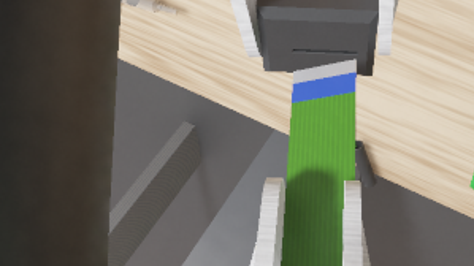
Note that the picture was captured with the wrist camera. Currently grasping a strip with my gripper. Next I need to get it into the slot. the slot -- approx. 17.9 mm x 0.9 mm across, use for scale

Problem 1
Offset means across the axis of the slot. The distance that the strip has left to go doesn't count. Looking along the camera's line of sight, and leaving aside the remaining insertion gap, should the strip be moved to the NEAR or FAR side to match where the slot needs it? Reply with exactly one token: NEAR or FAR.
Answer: FAR
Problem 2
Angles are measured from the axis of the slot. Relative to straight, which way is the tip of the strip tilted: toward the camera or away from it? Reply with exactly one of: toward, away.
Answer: toward
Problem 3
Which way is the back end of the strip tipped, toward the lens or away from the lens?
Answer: Away from the lens
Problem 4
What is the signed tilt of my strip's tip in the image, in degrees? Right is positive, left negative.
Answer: -2°
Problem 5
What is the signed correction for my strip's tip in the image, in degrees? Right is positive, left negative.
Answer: 2°
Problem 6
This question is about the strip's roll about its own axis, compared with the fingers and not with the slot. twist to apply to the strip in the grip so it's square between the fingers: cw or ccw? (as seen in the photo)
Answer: cw
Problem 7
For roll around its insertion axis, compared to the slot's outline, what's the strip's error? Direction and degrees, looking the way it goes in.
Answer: Counterclockwise 19°
